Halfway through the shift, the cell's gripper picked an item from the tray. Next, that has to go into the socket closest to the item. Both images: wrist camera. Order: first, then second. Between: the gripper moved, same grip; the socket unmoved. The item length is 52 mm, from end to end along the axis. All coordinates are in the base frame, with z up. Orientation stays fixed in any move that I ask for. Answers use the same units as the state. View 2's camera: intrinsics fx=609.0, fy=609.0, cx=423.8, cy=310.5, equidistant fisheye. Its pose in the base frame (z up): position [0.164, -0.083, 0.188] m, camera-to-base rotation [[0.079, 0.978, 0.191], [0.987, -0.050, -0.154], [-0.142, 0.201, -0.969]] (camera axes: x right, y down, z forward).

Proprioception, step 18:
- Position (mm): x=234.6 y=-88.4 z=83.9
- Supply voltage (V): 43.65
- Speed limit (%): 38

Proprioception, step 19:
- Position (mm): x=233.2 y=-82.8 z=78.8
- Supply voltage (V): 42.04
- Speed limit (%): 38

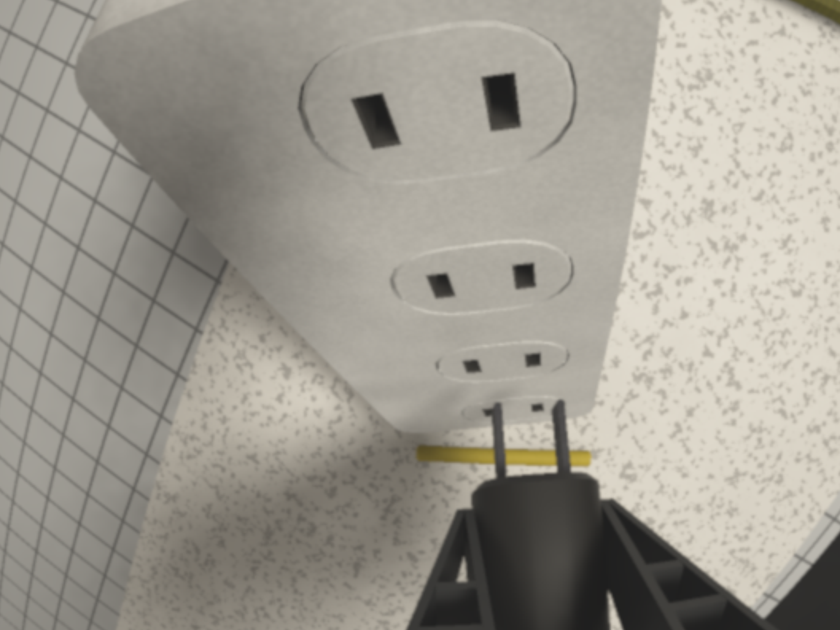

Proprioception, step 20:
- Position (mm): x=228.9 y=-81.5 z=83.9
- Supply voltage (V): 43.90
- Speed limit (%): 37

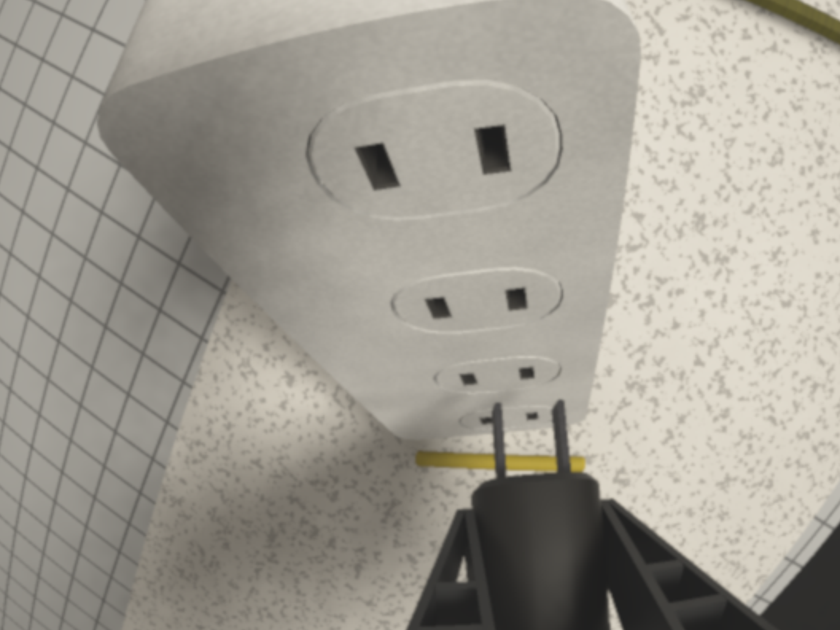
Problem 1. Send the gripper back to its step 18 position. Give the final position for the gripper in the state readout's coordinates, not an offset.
x=234.6 y=-88.4 z=83.9
